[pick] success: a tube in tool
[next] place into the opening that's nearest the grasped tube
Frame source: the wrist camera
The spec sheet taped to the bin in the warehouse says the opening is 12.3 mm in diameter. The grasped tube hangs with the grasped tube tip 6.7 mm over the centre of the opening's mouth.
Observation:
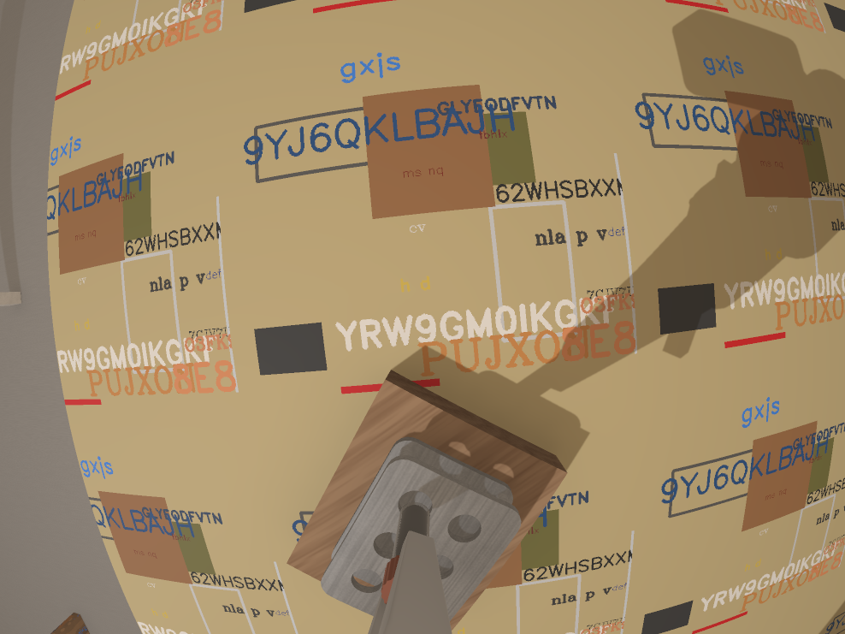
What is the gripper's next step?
It's lined up and straight, so slide it straight in.
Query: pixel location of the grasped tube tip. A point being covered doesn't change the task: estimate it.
(415, 513)
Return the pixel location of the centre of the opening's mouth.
(415, 505)
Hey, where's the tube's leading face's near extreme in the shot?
(416, 502)
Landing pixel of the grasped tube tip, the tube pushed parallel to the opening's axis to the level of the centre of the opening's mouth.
(416, 505)
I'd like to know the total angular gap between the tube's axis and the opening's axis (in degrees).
0
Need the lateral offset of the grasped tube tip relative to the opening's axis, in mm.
0
